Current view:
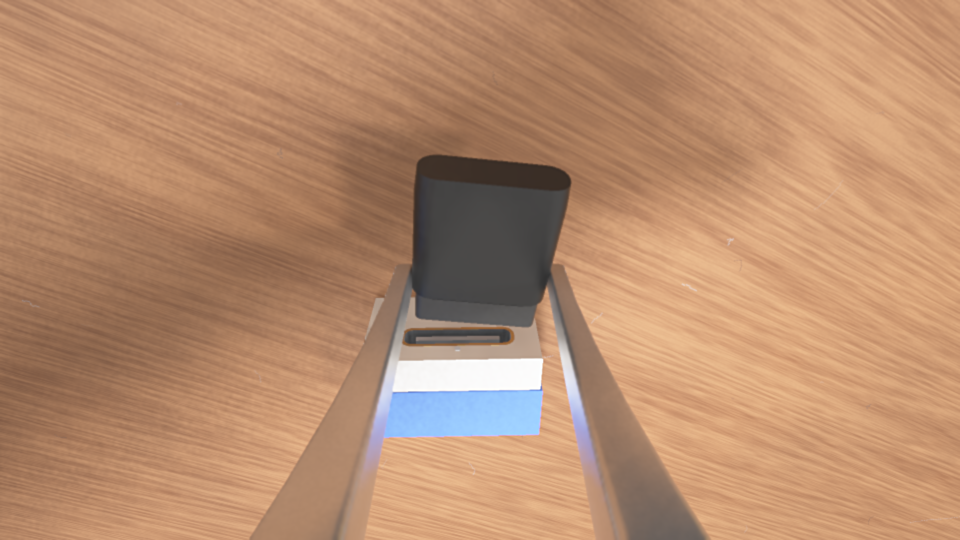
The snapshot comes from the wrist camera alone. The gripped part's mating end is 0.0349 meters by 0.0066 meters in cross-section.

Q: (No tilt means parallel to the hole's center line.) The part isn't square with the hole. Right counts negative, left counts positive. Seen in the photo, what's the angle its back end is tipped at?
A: -6°

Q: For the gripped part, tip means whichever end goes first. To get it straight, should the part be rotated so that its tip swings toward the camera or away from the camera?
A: Toward the camera

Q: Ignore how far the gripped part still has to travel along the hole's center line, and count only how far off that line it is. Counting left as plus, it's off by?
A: -5 mm

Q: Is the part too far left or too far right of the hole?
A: right

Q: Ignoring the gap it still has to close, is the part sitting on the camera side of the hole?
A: Yes

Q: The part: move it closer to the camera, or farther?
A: Farther
